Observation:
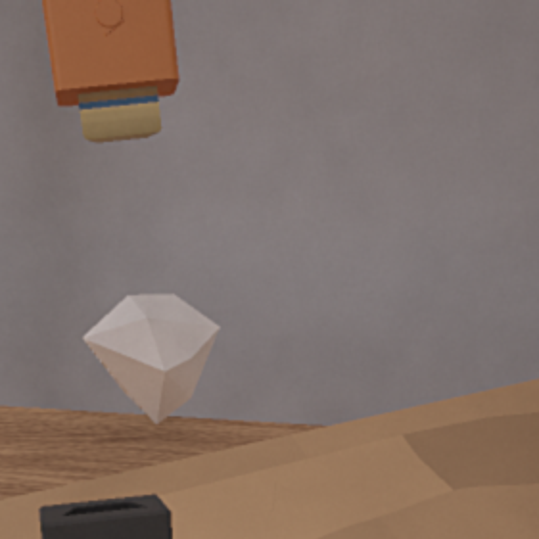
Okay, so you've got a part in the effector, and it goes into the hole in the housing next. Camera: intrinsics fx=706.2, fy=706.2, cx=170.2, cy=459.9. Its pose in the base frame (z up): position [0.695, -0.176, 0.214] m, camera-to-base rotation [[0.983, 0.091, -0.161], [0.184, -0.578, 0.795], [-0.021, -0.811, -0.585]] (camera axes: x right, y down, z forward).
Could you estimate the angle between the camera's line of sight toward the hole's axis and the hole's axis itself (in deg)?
74

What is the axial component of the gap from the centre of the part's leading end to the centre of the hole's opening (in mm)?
48.9

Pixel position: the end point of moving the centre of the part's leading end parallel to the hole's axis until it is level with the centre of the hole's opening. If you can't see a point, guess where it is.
[143, 493]

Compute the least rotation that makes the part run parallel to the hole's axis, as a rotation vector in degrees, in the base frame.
[-2, 3, -2]

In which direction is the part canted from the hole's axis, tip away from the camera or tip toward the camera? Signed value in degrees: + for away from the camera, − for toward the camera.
+1

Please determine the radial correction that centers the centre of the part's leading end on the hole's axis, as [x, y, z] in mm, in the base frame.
[-4.0, -7.2, 2.6]

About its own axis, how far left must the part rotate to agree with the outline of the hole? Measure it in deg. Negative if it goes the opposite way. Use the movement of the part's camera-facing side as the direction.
-7

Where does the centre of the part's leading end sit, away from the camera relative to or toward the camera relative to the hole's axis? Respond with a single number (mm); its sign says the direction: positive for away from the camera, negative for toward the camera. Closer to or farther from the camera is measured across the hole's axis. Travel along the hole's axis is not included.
+6.4

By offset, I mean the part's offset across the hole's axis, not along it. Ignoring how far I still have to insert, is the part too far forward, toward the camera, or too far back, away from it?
It's too far back.

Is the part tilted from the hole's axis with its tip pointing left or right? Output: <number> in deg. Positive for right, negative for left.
+4

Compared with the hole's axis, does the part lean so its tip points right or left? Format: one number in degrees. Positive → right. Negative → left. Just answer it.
+4

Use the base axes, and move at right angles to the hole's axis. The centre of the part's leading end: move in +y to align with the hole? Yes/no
No
